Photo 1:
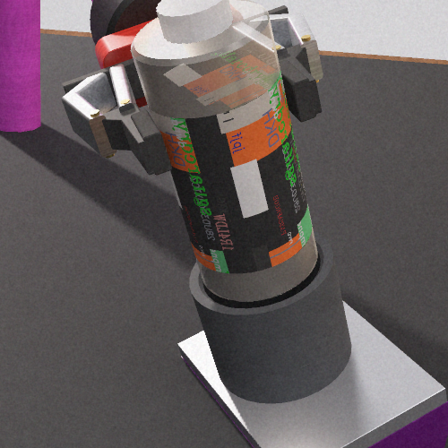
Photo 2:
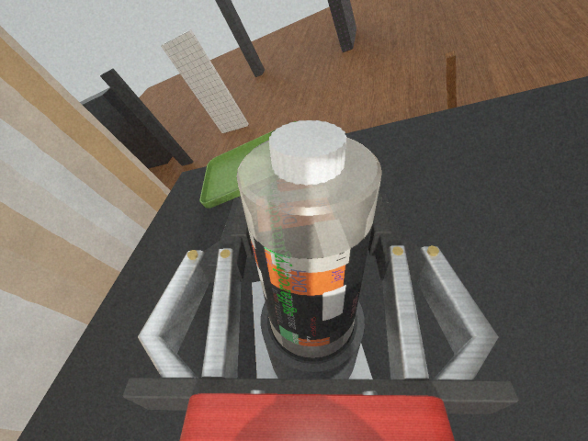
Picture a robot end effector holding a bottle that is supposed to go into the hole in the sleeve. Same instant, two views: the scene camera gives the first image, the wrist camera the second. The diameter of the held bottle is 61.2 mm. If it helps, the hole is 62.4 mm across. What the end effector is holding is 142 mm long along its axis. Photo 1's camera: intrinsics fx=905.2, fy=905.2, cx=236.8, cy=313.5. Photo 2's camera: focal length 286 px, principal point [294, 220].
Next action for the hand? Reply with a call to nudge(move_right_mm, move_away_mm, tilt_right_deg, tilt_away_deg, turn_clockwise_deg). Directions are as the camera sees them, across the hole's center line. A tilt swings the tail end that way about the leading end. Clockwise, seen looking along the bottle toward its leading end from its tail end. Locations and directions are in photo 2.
nudge(0.1, 0.2, 0, -2, 0)
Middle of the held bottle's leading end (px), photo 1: [259, 265]
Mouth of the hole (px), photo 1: [260, 267]
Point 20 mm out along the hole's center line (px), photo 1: [251, 235]
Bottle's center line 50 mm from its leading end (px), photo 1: [239, 184]
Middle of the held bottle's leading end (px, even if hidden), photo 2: [311, 315]
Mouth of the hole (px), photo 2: [311, 316]
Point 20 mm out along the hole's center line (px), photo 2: [311, 302]
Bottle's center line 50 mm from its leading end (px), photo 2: [310, 275]
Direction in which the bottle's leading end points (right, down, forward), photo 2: [0.05, 0.72, 0.69]
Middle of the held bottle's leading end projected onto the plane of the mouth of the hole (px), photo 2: [311, 316]
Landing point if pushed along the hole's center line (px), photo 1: [260, 266]
